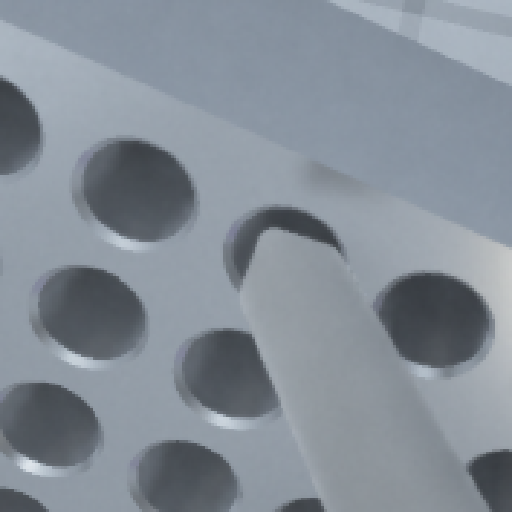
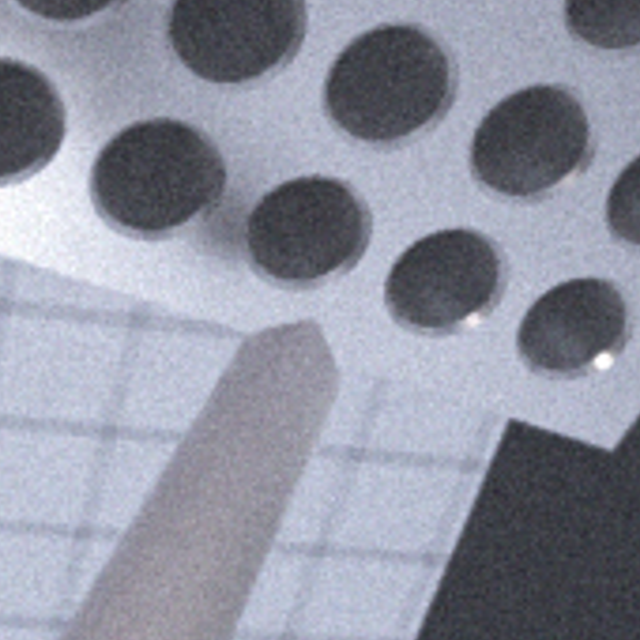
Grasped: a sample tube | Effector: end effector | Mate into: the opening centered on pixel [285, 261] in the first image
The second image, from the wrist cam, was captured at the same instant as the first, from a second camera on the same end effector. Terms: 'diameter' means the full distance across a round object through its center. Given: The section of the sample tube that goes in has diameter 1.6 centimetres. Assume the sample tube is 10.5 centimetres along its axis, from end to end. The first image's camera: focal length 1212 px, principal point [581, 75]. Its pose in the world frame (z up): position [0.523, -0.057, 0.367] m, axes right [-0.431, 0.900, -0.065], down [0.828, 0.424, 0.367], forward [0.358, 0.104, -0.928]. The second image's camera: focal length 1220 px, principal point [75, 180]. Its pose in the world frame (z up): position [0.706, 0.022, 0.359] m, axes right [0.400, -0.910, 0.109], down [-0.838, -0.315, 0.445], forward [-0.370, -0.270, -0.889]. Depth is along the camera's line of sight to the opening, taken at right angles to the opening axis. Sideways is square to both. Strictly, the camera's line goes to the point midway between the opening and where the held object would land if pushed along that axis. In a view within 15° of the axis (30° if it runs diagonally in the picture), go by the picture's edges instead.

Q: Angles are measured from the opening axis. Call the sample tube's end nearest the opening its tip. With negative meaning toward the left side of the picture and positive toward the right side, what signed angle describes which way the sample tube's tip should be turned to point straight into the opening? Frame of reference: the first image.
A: +27.5°

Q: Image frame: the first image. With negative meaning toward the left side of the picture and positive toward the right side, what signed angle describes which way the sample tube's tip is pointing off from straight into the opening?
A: -27.5°

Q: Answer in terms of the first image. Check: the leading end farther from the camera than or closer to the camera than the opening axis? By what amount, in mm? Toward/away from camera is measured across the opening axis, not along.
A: closer, 10.0 mm
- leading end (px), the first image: [271, 239]
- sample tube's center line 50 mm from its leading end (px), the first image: [371, 440]
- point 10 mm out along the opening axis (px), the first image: [267, 293]
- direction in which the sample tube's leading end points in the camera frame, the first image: [-0.45, -0.38, 0.81]
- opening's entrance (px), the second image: [307, 234]
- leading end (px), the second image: [310, 329]
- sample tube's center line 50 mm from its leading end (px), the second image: [206, 526]
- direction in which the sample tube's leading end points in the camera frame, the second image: [0.41, -0.37, 0.83]
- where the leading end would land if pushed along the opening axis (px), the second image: [291, 291]
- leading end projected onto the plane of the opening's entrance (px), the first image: [292, 206]
